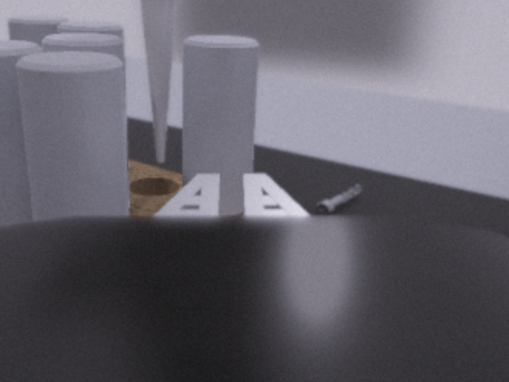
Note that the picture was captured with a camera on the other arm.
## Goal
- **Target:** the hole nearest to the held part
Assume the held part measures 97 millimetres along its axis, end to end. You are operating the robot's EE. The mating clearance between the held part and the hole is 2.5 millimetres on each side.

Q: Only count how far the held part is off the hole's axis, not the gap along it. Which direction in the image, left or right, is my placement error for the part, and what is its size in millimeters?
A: Right, 2 mm
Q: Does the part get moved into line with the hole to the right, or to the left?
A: left
